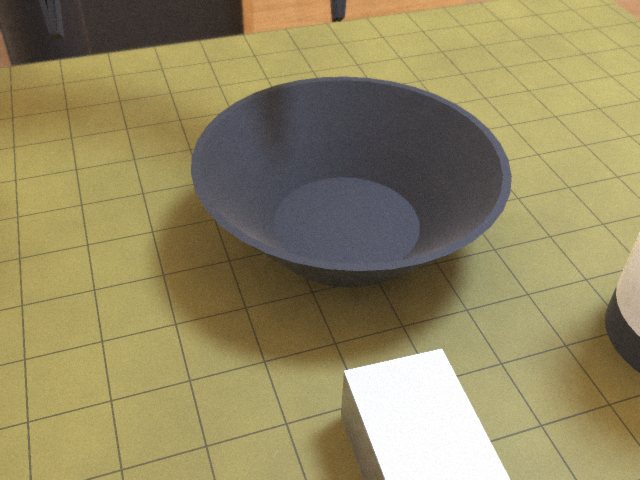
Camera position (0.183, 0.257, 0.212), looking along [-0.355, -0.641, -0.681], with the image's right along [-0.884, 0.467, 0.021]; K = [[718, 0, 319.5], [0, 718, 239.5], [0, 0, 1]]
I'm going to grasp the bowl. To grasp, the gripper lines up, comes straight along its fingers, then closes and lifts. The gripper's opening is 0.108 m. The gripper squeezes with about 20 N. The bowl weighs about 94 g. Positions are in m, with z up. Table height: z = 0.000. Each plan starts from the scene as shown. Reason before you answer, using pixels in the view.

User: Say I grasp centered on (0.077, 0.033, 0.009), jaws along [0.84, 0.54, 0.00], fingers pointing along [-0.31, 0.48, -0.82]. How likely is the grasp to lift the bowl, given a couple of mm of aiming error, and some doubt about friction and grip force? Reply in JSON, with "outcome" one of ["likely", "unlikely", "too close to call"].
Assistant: Open fingertips: (213, 268) and (341, 134)
Their height above the table: 0.009 m
Way in: clear.
The fingers overlap it by 0.040 m from their tips.
They meet a corner or a slope.
That's too steep for friction to hold.
Answer: {"outcome": "unlikely"}

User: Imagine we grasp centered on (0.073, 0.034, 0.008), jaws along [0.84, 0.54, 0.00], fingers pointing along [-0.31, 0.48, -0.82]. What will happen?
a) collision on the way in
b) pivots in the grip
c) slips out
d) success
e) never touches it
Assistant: Open fingertips: (224, 268) and (349, 134)
Their height above the table: 0.008 m
Way in: clear.
The fingers overlap it by 0.041 m from their tips.
They meet a corner or a slope.
That's too steep for friction to hold.
Answer: c
